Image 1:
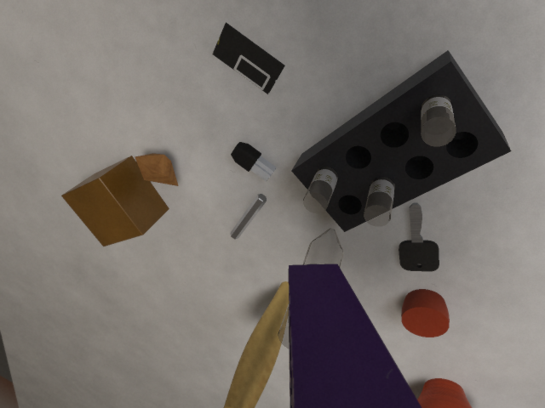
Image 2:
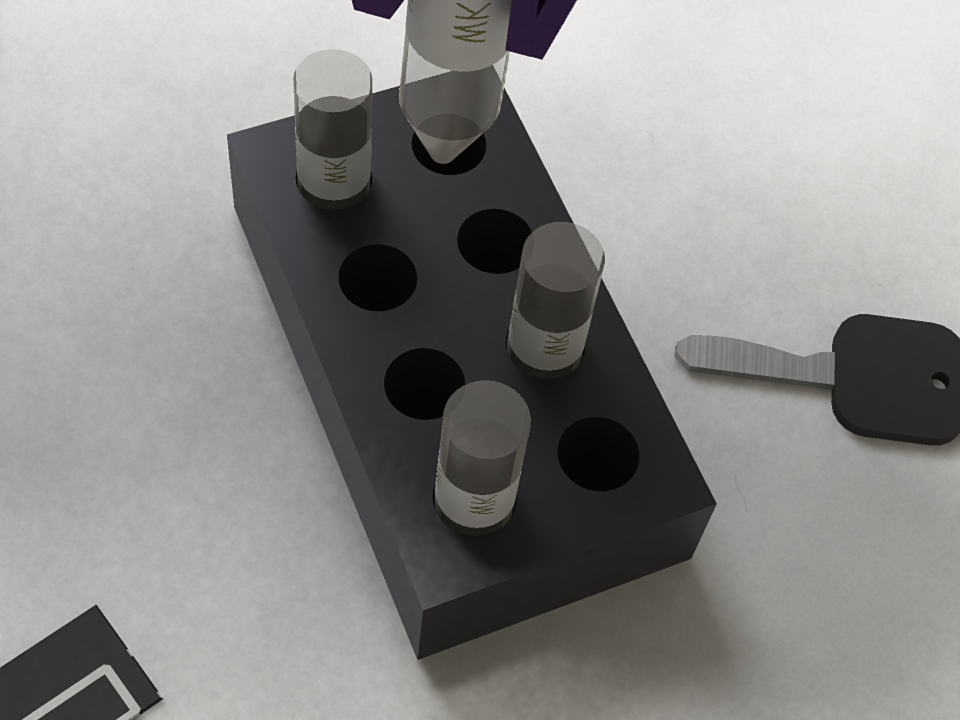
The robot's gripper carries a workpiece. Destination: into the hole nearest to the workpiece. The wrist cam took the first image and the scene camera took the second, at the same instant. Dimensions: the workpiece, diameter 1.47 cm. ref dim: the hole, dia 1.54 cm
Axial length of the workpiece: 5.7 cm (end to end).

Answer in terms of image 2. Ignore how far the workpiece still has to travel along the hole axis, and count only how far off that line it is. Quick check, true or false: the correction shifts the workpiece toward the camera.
False
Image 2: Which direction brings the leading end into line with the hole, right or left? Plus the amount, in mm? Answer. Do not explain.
0.3 mm right
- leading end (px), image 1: [331, 231]
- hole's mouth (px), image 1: [358, 157]
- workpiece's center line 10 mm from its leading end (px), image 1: [327, 246]
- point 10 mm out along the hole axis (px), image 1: [355, 165]
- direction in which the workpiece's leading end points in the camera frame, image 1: [0.31, -0.56, 0.77]
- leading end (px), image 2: [442, 153]
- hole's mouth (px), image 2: [424, 383]
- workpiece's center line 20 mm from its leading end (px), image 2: [454, 68]
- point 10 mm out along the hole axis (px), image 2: [426, 358]
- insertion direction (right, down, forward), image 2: [-0.07, 0.48, 0.87]
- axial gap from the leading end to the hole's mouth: 75.5 mm
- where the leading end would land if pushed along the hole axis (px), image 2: [422, 388]
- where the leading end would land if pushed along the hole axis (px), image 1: [356, 157]
